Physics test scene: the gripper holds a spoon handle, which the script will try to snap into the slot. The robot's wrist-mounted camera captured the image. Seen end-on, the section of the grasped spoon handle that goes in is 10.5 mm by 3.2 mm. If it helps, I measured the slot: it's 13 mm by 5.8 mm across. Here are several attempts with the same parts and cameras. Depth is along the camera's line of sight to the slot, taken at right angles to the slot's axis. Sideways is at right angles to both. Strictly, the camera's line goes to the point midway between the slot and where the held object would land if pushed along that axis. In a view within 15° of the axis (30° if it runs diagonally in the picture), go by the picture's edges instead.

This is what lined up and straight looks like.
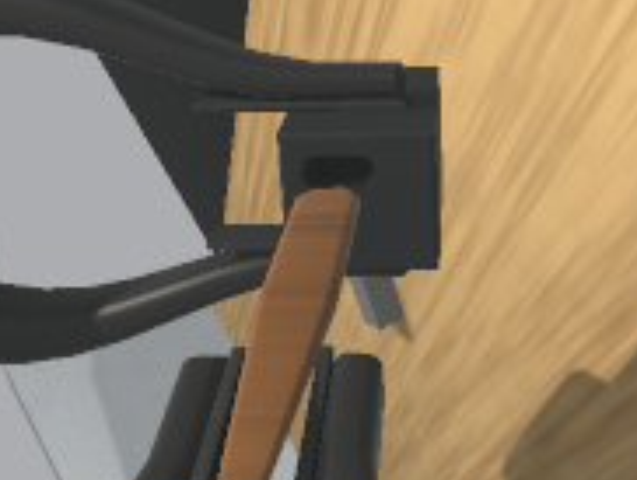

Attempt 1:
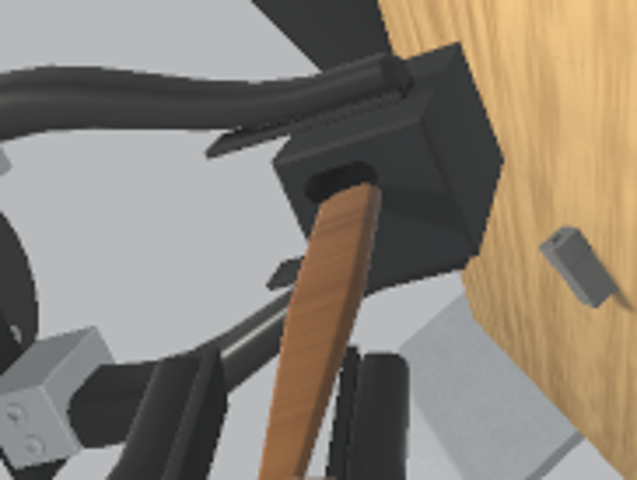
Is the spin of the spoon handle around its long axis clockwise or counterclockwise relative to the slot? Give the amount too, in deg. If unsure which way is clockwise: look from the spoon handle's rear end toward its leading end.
1° counterclockwise
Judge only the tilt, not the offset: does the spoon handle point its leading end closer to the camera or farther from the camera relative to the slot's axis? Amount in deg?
6° farther
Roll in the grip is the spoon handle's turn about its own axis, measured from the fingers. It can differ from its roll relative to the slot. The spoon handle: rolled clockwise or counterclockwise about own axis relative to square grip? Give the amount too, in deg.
20° counterclockwise
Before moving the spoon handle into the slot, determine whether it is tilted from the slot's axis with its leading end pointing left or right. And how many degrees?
6° left
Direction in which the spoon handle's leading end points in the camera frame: [0.00, -0.31, 0.95]

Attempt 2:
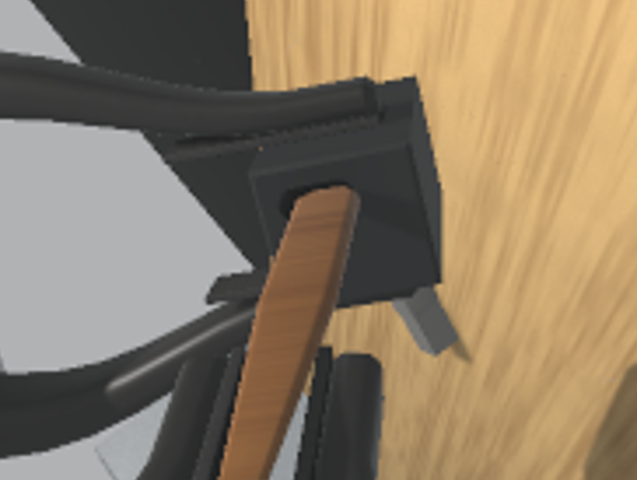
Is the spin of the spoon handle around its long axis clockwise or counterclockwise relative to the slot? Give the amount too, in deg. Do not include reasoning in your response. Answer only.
2° clockwise
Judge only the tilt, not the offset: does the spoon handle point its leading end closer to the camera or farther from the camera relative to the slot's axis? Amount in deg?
1° closer
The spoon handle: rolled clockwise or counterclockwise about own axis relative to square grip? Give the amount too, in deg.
8° counterclockwise
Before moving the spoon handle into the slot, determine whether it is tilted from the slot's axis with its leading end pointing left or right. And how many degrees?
0°
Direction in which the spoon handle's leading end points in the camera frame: [0.00, -0.31, 0.95]

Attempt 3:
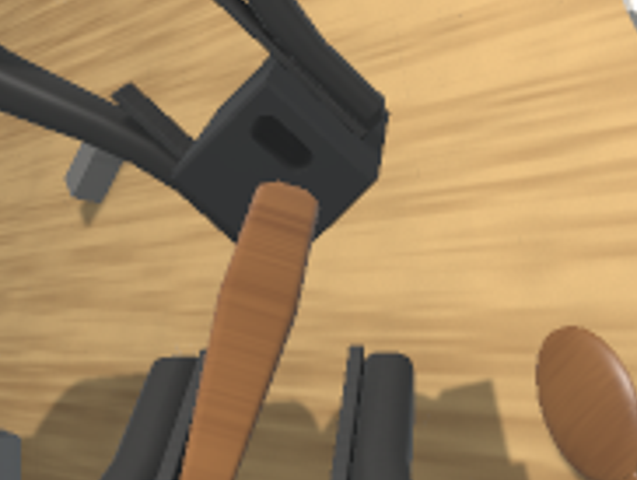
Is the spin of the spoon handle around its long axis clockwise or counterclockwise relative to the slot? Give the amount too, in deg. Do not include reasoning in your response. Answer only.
25° counterclockwise
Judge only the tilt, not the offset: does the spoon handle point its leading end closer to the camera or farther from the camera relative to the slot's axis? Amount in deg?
1° closer
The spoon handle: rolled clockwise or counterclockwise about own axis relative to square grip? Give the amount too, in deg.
21° clockwise
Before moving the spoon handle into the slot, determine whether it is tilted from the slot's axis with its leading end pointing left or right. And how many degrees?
2° left
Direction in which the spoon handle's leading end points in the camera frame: [-0.04, -0.33, 0.94]

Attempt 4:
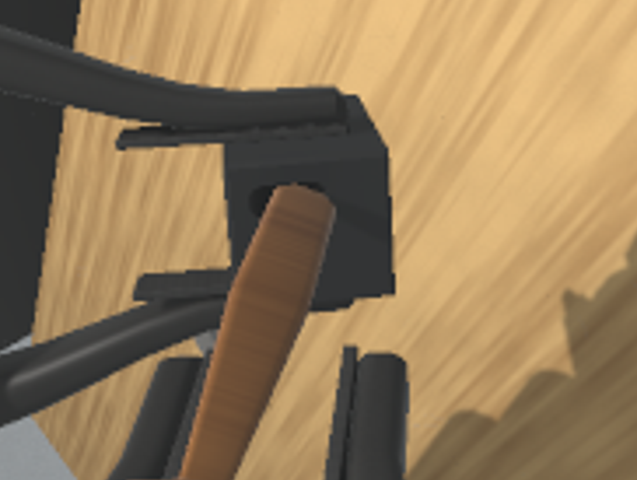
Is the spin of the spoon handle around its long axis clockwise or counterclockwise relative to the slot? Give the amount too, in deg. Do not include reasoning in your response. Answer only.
22° clockwise
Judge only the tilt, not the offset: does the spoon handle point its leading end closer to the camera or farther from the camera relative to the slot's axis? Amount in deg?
1° closer
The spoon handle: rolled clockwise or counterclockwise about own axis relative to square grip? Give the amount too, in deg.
22° clockwise
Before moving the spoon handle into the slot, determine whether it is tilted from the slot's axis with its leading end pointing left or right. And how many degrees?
13° right
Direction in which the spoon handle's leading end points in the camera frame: [0.00, -0.31, 0.95]

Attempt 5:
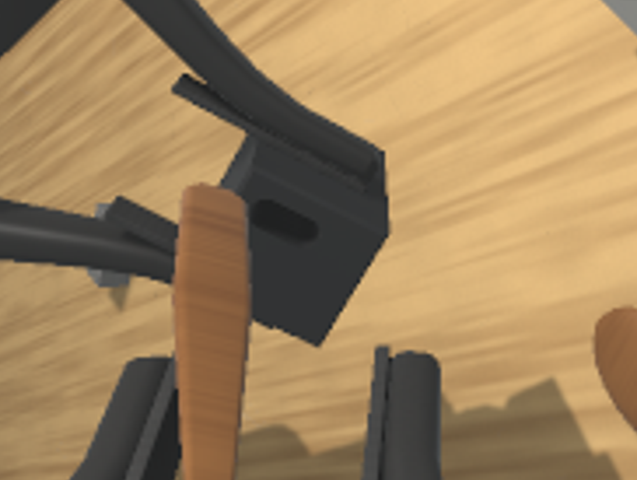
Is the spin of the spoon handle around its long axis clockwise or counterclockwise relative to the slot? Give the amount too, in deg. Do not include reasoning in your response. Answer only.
9° counterclockwise
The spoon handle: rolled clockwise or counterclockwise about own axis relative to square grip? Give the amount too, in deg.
23° clockwise
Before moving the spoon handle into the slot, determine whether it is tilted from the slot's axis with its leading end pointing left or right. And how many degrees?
6° left
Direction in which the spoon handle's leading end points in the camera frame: [-0.20, -0.33, 0.92]

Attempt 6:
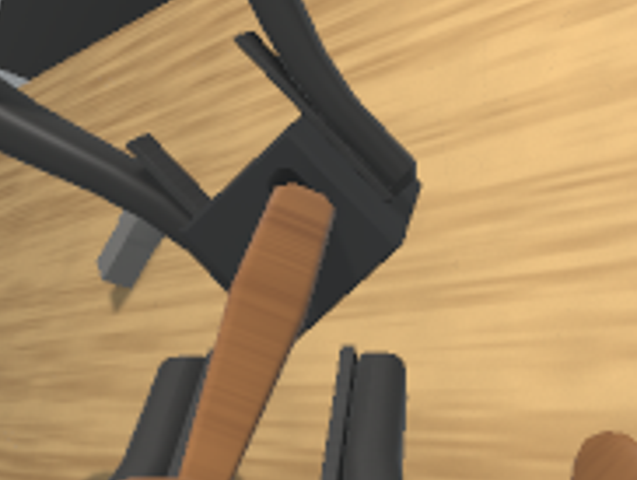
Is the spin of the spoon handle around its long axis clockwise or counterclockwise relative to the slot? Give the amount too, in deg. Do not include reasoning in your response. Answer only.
23° counterclockwise
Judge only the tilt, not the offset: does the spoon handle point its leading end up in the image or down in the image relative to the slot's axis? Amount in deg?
7° up
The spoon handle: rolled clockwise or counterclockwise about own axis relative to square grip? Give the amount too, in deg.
25° clockwise
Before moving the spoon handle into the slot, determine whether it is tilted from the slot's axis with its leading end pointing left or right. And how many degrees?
3° left
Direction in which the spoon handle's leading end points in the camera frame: [0.00, -0.31, 0.95]
